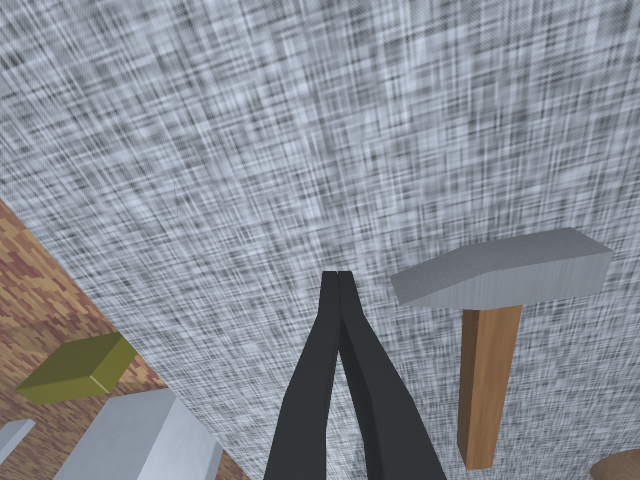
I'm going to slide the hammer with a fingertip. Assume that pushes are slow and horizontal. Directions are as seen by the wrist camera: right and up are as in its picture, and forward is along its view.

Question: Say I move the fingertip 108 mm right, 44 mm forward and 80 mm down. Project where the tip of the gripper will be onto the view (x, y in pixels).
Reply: (489, 394)

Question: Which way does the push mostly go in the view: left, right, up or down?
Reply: right

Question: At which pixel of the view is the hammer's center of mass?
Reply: (500, 291)

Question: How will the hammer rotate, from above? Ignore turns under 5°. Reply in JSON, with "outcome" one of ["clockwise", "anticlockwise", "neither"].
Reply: {"outcome": "anticlockwise"}

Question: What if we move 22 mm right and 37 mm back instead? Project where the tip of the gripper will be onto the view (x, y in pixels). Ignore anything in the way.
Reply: (398, 307)

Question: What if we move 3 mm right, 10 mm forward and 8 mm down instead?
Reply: (340, 299)

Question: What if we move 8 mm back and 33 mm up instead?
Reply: (337, 226)

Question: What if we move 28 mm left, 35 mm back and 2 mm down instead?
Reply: (271, 311)

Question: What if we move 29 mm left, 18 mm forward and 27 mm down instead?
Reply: (285, 329)
